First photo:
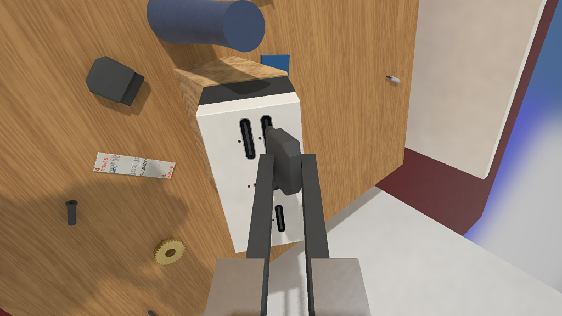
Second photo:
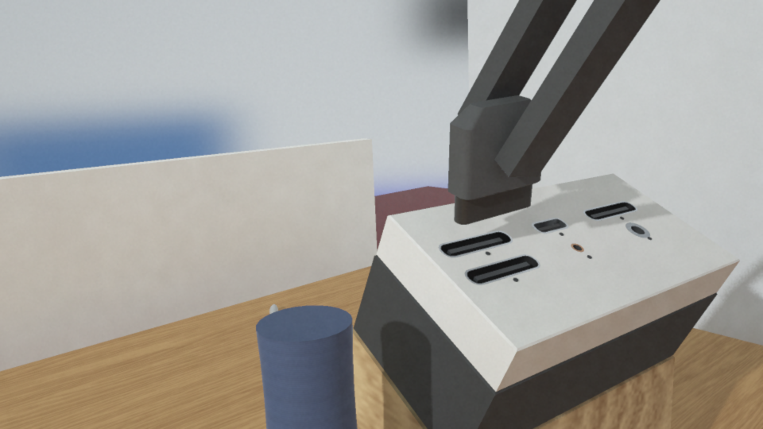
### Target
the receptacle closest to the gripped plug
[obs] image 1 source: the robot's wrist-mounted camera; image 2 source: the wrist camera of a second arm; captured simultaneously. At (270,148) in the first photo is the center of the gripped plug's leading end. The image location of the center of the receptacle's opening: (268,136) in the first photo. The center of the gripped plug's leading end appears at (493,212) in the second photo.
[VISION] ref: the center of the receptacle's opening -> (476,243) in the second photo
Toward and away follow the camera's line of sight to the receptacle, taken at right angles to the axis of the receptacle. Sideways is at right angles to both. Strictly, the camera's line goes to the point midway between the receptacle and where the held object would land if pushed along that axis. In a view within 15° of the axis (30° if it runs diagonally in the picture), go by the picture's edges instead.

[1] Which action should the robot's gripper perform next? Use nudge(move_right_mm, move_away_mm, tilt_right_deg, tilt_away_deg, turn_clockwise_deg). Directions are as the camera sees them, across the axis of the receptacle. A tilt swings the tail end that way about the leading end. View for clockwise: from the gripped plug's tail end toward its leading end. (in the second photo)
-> nudge(-1.3, -1.8, 17, -4, -5)
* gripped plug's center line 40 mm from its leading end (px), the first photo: (295,172)
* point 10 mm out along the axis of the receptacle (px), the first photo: (269,143)
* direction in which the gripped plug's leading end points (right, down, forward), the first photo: [-0.40, -0.37, 0.84]
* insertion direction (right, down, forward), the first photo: [-0.15, -0.53, 0.84]
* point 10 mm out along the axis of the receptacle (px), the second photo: (485,222)
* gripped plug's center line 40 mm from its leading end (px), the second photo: (500,104)
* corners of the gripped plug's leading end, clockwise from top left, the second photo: (450,219), (521,200), (533,206), (461,226)
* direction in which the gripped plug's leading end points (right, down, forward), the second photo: [0.02, 0.91, 0.42]
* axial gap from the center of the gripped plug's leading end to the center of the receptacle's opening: 13.9 mm
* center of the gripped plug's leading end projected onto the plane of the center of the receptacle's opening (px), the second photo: (481,242)
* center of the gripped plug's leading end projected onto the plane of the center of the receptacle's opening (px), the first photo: (268,139)
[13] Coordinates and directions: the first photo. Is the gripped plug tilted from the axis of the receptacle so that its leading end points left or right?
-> left
